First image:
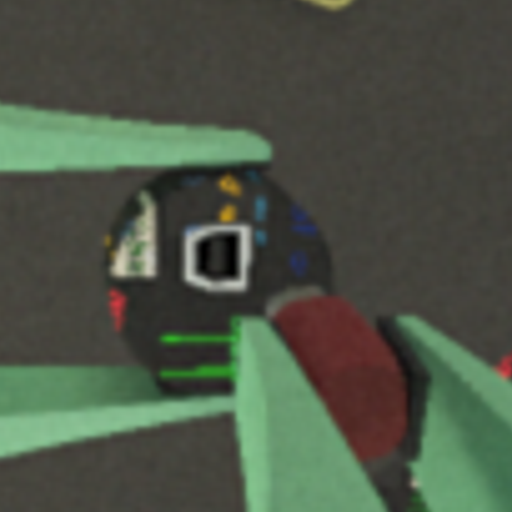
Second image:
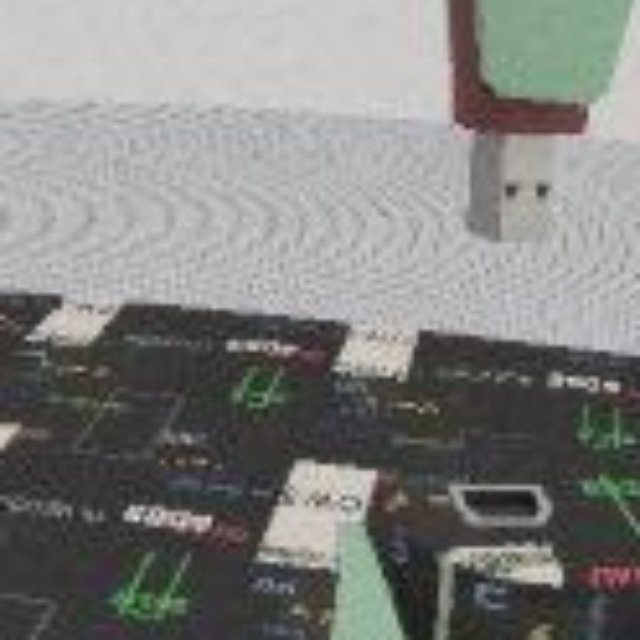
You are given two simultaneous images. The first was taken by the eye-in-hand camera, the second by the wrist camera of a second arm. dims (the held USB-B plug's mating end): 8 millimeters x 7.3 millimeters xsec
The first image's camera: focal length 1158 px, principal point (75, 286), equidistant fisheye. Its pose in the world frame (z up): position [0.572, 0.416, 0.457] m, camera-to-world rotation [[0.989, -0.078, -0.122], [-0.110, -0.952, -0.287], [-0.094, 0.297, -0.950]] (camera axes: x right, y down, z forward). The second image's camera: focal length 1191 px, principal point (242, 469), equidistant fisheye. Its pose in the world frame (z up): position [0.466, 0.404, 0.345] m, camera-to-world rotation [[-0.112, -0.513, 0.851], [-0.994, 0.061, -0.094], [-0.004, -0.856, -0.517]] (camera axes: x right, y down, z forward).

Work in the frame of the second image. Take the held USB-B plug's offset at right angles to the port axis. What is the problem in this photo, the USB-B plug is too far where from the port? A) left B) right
A
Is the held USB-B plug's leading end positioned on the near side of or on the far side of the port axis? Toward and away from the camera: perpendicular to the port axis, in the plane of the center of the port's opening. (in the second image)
far side
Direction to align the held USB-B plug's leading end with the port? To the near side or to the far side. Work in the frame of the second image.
near side
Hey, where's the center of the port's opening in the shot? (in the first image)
(217, 257)
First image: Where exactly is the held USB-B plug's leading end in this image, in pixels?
(293, 315)
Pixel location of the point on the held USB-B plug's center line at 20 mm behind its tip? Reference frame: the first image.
(329, 367)
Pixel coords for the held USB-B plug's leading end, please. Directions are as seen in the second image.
(512, 236)
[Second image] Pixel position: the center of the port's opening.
(502, 504)
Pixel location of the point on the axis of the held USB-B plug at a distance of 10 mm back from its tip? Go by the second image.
(517, 145)
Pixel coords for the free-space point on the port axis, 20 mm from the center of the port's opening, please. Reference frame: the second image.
(517, 332)
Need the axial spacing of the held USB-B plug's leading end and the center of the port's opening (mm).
29
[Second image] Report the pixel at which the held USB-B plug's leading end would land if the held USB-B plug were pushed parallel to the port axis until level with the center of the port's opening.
(493, 482)
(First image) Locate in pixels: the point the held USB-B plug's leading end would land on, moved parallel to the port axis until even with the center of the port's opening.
(253, 257)
